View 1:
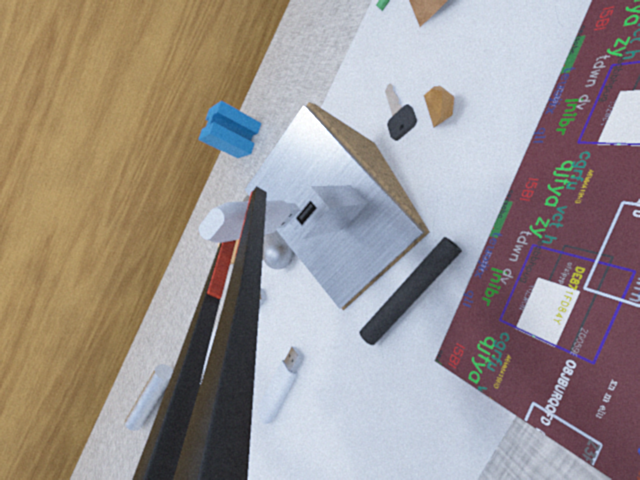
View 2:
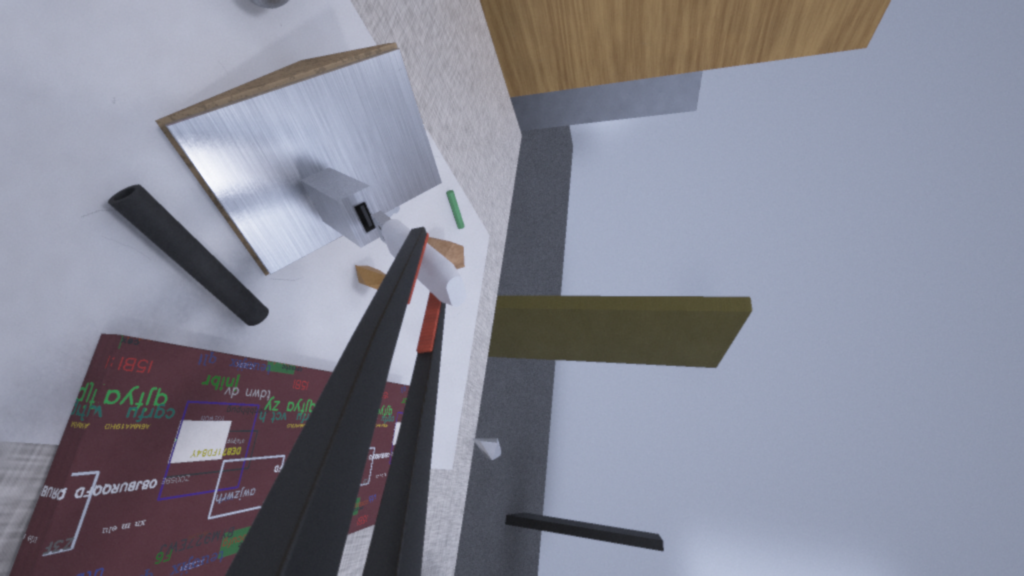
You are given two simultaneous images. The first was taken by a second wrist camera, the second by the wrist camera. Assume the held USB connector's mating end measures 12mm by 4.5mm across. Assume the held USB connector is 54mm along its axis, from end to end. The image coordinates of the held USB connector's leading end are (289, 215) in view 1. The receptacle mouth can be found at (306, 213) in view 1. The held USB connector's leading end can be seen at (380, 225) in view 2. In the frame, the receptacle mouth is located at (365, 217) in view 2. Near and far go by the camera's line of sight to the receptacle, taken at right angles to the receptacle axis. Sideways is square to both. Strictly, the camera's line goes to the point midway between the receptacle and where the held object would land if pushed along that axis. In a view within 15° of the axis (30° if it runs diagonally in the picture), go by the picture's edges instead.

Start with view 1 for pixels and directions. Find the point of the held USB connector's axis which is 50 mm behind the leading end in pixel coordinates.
(219, 223)
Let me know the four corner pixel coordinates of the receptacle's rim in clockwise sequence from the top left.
(310, 200), (317, 208), (301, 226), (295, 218)
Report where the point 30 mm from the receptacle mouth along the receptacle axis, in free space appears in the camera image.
(267, 218)
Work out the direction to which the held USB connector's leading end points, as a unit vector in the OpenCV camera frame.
[0.40, -0.11, 0.91]
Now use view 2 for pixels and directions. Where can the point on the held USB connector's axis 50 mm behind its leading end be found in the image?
(450, 285)
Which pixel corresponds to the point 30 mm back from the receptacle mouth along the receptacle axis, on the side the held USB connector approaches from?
(401, 237)
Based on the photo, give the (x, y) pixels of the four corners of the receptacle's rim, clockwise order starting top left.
(353, 206), (364, 201), (376, 227), (366, 233)
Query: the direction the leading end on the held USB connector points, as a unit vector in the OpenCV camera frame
[-0.64, -0.48, 0.60]
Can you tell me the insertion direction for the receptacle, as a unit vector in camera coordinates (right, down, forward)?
[-0.67, -0.36, 0.65]
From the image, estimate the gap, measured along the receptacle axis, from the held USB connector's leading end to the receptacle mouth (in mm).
13.4 mm
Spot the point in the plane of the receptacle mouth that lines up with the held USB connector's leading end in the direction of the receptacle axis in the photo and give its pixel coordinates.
(365, 216)
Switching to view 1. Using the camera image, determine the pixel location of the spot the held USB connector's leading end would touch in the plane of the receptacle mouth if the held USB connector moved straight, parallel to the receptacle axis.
(305, 213)
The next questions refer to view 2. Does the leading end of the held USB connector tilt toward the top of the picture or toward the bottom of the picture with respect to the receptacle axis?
up
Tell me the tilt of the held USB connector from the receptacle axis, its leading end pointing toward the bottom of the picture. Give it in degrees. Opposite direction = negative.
-7
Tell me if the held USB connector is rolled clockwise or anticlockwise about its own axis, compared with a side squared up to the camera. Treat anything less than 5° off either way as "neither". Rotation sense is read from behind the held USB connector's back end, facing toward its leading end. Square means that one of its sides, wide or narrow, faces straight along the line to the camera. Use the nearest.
clockwise
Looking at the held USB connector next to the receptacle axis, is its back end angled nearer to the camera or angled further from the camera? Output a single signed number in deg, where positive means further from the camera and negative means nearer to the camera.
+3
